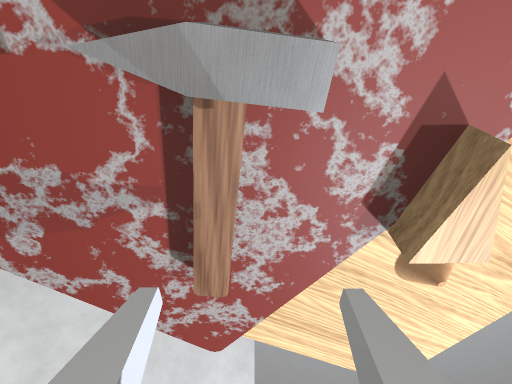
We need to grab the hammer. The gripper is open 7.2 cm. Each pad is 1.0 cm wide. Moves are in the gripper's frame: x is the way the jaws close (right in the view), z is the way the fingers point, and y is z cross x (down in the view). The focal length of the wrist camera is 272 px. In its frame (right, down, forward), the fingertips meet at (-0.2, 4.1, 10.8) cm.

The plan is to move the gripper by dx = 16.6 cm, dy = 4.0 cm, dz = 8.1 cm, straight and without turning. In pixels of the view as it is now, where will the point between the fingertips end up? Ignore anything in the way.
(476, 237)

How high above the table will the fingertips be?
0.6 cm

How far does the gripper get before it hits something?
About 13.0 cm
